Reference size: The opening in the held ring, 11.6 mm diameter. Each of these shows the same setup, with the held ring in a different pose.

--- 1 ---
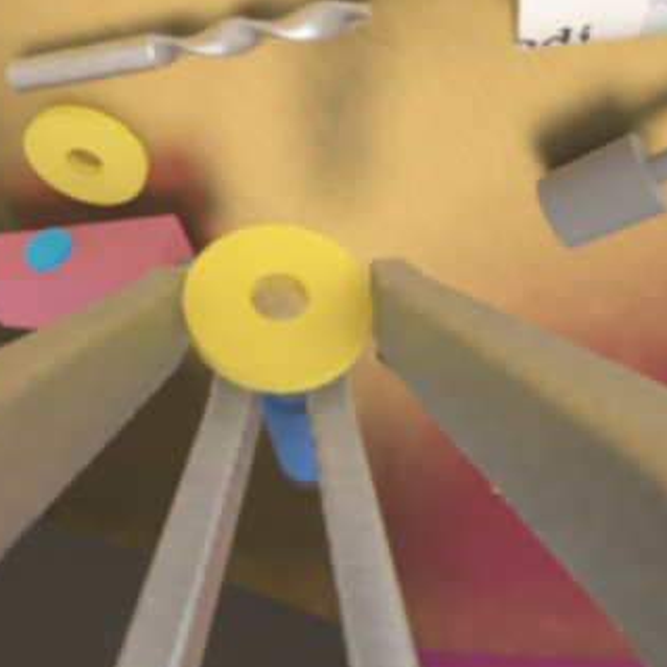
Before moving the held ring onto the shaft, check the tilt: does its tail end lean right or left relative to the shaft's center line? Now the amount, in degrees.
right, 11°
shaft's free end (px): x=279, y=326

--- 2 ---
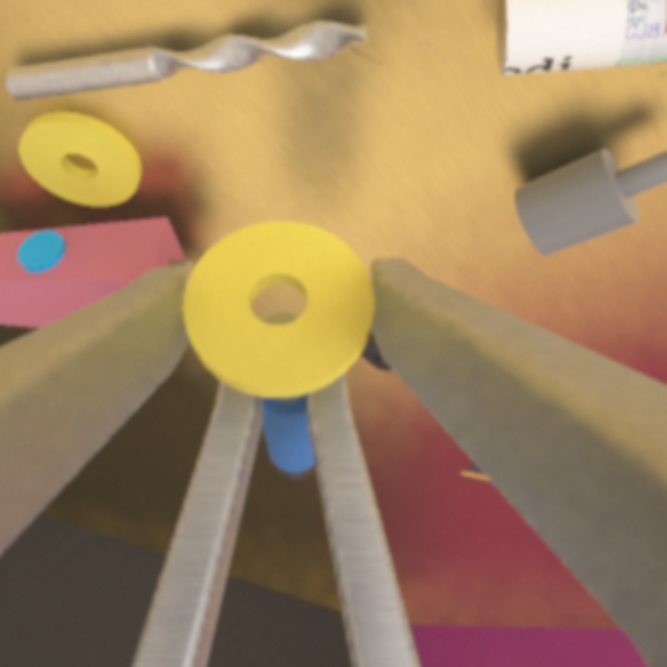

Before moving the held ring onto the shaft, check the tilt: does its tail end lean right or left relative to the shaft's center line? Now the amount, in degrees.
0°
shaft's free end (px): x=282, y=334

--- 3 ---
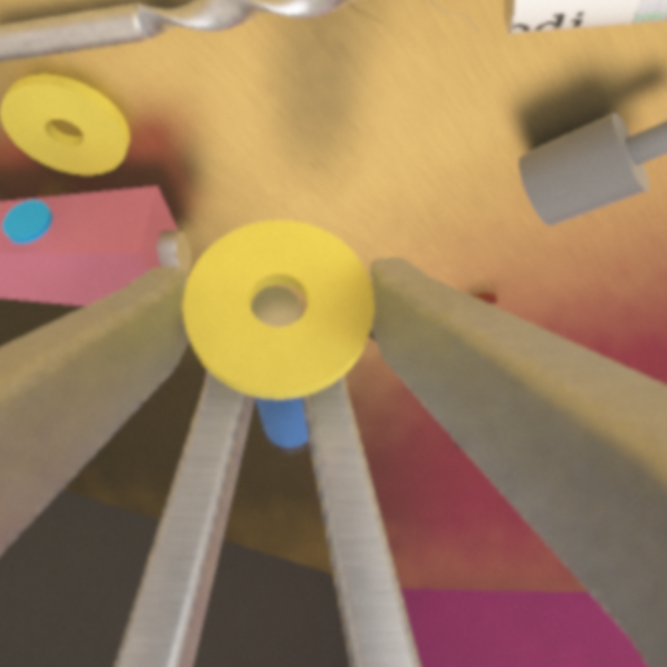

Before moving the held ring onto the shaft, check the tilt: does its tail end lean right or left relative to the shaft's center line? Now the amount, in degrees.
right, 2°
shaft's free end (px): x=274, y=308

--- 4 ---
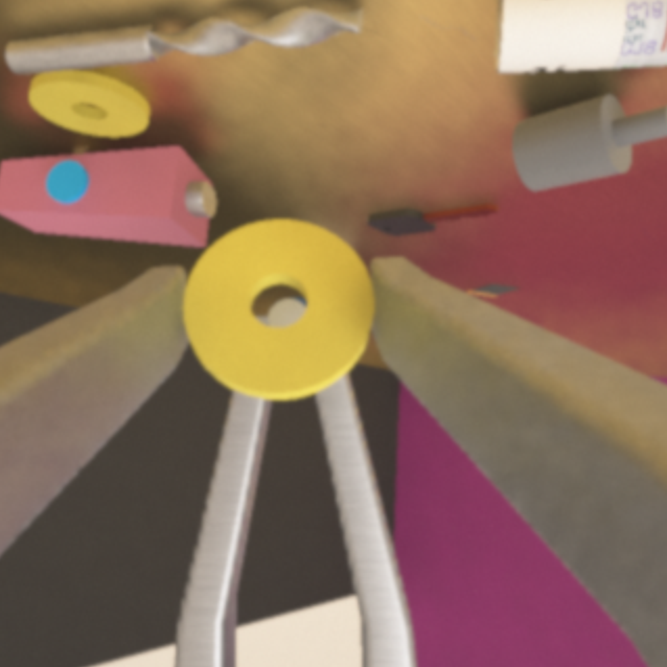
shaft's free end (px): x=288, y=319

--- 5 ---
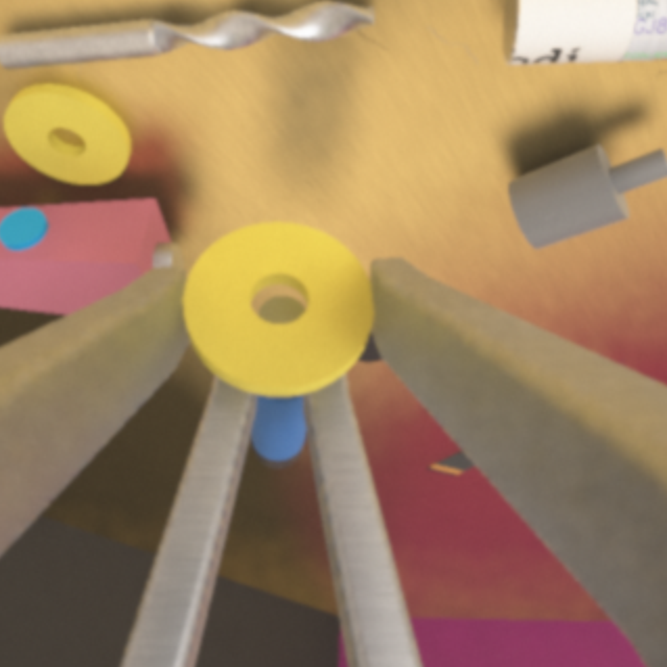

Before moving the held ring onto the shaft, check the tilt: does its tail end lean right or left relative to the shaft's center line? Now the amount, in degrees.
right, 1°
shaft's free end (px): x=282, y=317

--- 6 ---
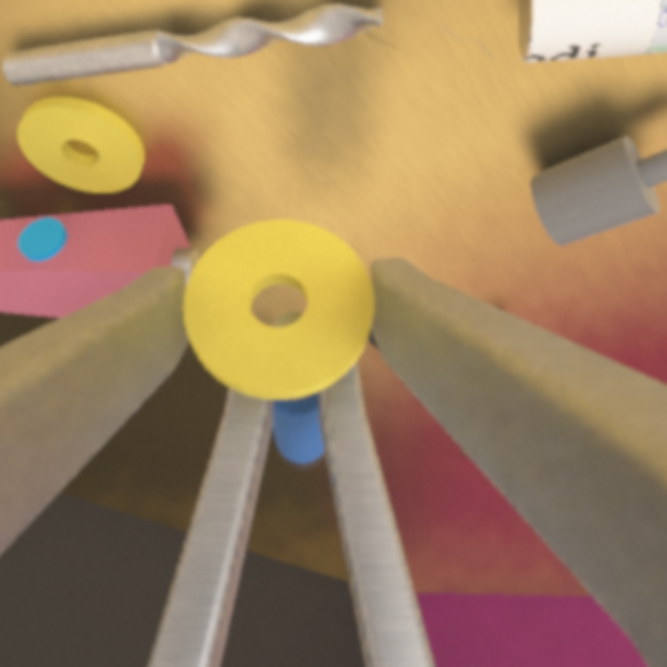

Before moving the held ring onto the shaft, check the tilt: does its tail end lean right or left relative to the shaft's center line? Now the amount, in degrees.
0°
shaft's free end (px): x=294, y=334

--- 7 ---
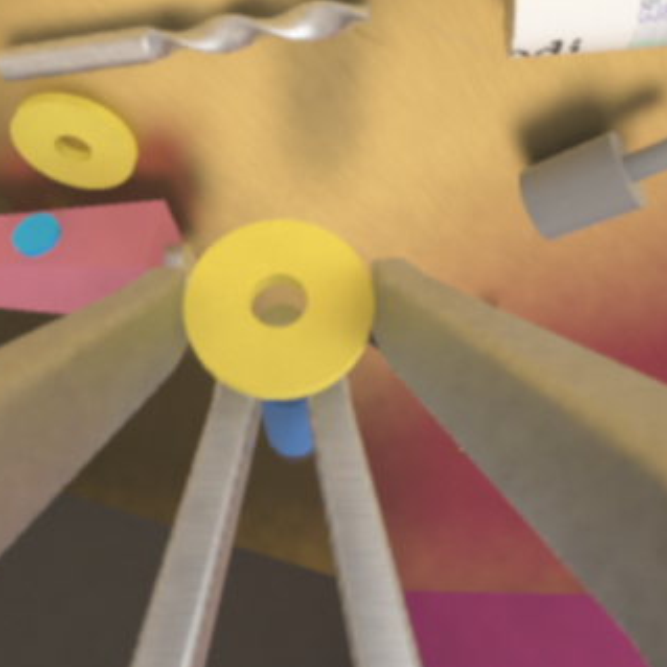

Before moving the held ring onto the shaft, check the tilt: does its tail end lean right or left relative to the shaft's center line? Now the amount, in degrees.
0°
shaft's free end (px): x=281, y=326

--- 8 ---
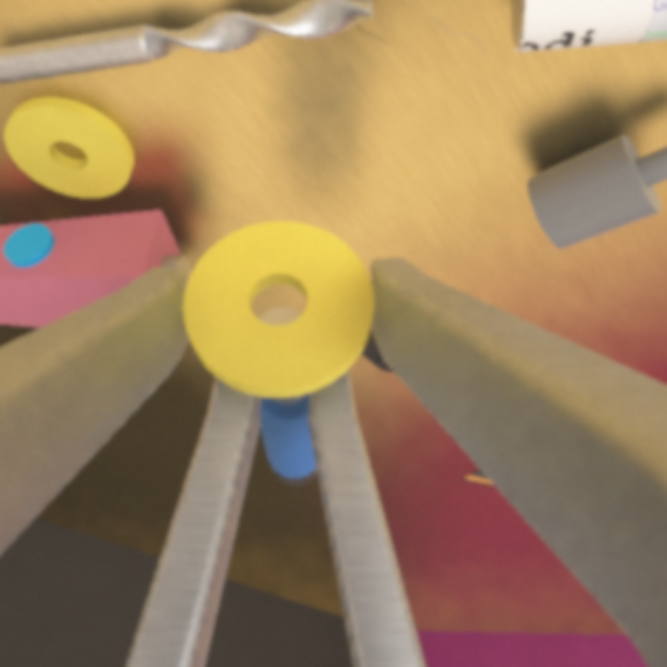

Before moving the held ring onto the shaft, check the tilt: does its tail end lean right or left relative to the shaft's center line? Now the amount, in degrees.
0°
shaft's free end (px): x=281, y=330
